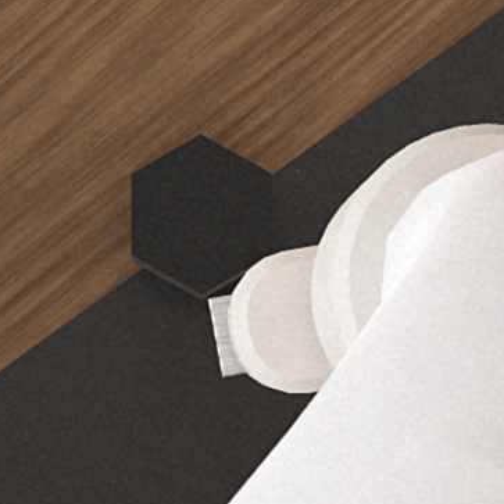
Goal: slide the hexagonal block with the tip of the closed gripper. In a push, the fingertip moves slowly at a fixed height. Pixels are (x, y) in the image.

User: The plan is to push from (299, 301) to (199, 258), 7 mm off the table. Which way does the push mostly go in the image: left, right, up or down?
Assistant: left

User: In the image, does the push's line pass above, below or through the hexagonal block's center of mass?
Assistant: Below it

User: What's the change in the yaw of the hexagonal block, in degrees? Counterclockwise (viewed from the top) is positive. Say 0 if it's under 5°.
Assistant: -27
